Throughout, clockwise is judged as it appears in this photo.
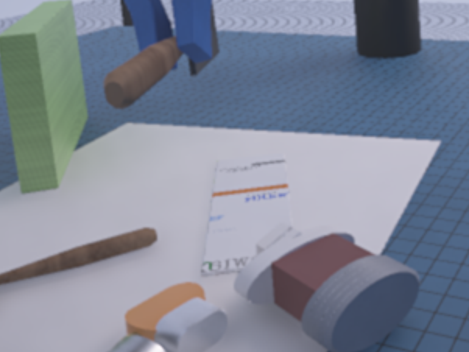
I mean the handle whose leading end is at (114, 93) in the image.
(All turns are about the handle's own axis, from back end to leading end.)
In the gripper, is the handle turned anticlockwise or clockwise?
Clockwise
